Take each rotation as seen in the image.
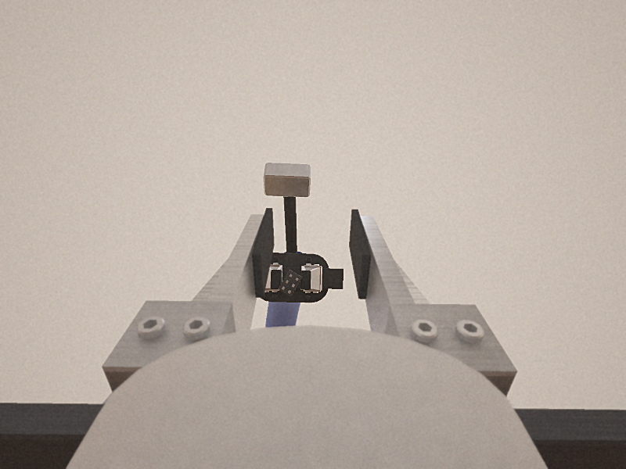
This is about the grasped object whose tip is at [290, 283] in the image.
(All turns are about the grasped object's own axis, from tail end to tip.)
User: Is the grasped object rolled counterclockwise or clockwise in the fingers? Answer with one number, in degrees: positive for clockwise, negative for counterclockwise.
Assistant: +29
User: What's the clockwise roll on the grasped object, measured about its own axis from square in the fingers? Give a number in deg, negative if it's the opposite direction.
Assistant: +29
